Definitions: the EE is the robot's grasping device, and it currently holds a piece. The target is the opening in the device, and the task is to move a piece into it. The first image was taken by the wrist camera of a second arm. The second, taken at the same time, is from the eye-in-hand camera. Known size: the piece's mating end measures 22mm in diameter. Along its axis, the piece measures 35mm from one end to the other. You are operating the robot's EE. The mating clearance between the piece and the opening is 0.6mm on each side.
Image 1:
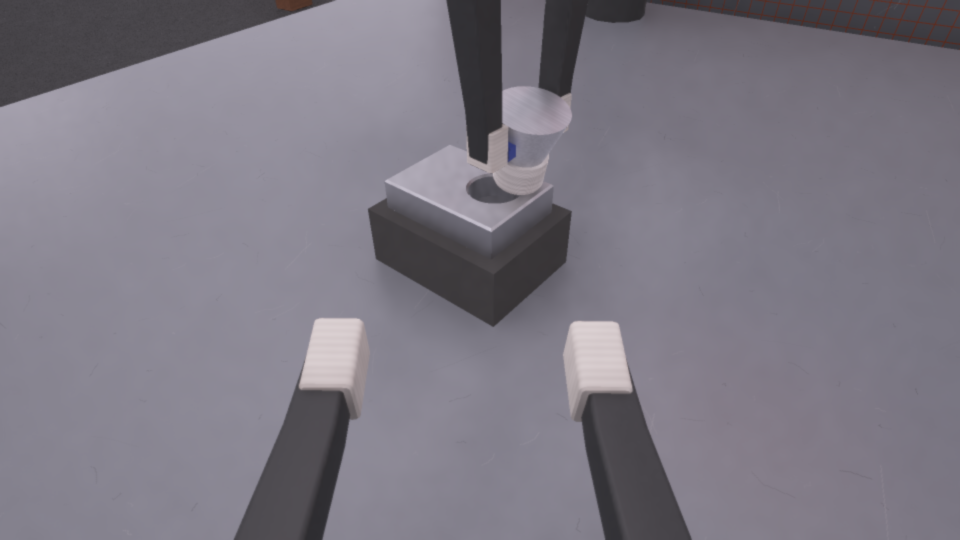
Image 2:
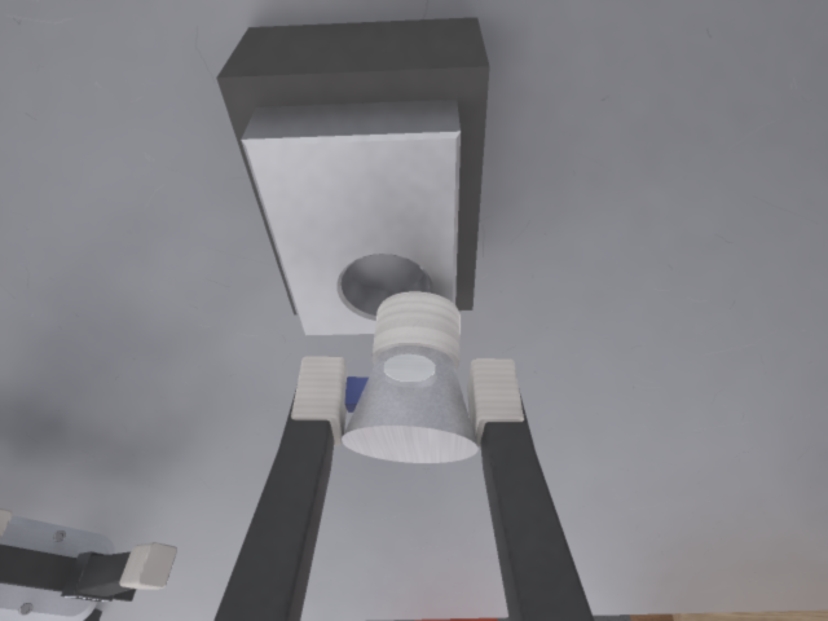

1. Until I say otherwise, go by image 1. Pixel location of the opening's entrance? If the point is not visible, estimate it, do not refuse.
(494, 187)
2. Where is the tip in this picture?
(517, 178)
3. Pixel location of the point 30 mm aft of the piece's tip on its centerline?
(529, 121)
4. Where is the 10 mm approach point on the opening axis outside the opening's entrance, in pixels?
(494, 167)
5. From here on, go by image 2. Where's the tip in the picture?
(419, 312)
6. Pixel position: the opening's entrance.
(385, 290)
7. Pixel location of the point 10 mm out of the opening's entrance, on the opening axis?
(383, 318)
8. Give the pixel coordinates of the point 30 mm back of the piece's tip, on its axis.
(411, 423)
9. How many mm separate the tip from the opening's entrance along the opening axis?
2.9 mm
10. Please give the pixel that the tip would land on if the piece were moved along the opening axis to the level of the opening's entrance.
(419, 304)
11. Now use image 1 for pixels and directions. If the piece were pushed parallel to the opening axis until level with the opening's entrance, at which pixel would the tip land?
(517, 184)
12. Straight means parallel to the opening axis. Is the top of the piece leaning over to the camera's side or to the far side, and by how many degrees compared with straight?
To the camera's side, 11 degrees.
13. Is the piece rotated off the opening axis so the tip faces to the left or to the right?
left
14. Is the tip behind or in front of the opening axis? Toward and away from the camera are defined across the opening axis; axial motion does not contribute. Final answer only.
behind
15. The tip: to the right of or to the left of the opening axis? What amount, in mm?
right, 9.9 mm
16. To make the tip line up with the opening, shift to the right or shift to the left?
left
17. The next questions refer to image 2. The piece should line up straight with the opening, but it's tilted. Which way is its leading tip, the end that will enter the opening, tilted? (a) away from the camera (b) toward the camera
b
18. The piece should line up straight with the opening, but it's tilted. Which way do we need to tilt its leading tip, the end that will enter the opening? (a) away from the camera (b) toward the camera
a
